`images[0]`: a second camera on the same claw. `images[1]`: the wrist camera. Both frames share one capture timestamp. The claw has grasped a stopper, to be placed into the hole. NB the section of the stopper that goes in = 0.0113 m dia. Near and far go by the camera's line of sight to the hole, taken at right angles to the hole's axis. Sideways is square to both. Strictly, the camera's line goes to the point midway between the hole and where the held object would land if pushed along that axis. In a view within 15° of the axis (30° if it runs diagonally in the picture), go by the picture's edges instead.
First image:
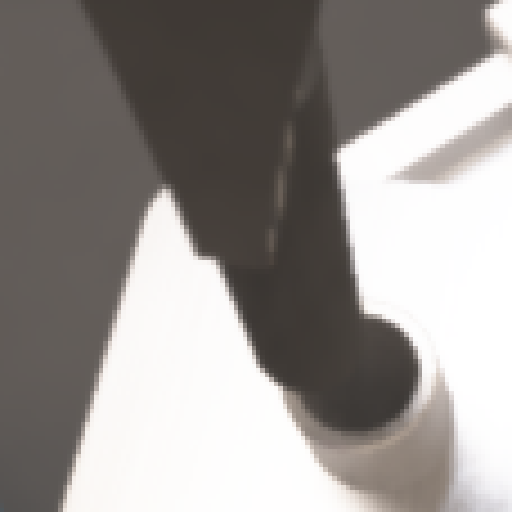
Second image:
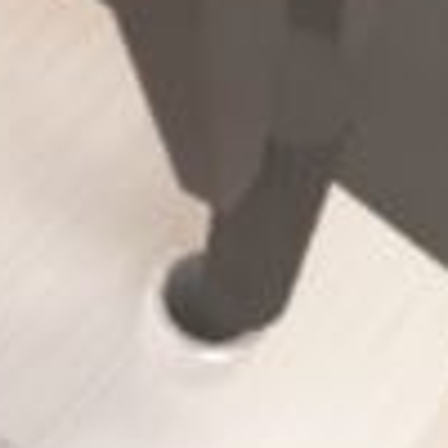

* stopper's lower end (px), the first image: [308, 338]
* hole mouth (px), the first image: [357, 372]
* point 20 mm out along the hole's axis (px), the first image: [313, 277]
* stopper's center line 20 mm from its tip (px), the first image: [280, 235]
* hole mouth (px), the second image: [211, 296]
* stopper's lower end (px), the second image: [245, 289]
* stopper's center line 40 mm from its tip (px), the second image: [289, 116]
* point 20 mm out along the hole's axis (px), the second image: [243, 232]
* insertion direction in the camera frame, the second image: [-0.18, 0.39, 0.91]
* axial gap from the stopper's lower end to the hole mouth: 7 mm
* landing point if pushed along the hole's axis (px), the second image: [233, 311]
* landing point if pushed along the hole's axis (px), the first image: [325, 370]
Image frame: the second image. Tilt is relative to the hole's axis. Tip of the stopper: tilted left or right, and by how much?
Right by 6°
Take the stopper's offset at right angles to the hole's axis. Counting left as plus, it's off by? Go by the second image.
-3 mm
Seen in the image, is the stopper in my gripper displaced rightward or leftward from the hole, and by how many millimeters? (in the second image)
Rightward, 3 mm
